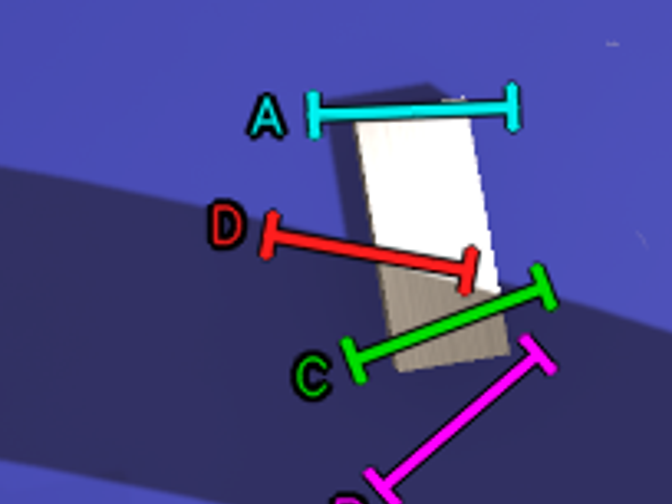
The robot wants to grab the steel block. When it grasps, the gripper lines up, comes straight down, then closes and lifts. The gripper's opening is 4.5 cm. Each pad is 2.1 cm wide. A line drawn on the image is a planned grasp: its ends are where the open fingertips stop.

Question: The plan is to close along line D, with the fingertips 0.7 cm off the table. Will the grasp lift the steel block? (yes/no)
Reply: no
